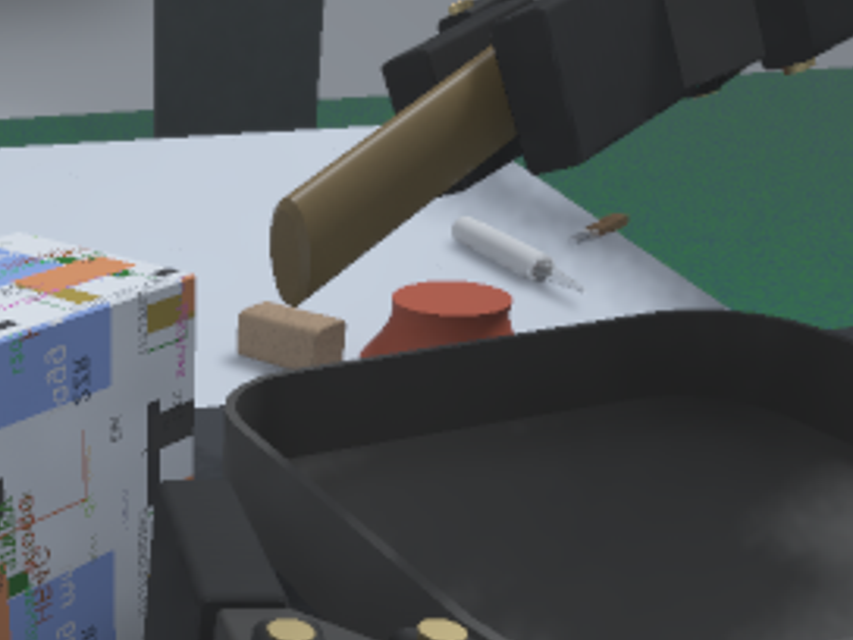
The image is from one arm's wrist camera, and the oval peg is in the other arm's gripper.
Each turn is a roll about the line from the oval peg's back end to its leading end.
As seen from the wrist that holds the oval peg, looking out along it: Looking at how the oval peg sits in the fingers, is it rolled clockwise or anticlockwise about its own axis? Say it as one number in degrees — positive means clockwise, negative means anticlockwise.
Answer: -27.7
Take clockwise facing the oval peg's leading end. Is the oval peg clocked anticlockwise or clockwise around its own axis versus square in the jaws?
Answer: Clockwise
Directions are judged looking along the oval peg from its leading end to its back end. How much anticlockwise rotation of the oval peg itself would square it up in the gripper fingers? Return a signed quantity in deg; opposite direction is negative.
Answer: 27.7
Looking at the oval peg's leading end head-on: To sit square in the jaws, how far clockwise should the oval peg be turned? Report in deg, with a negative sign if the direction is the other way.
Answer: -27.7
